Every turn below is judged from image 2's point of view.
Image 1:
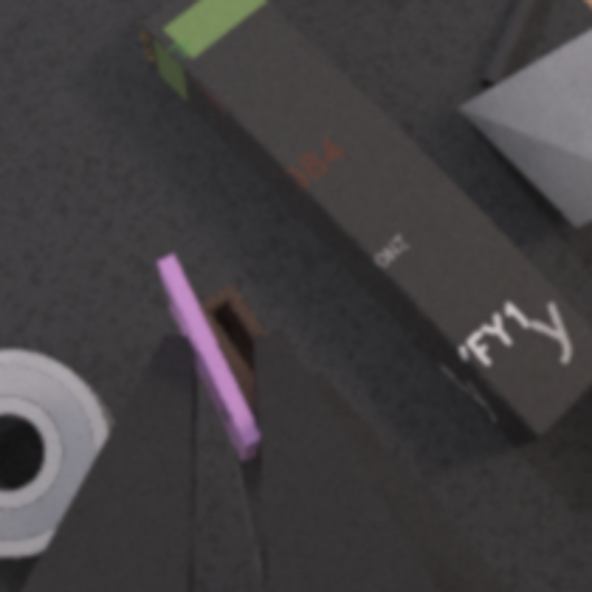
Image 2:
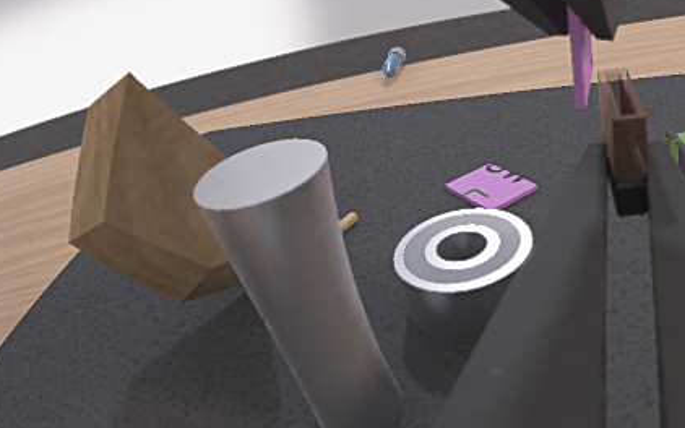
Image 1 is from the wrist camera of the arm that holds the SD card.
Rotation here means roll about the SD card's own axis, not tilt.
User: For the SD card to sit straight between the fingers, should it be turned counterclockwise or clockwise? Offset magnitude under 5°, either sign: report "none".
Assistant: Clockwise
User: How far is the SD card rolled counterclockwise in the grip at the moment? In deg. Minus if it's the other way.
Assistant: +25
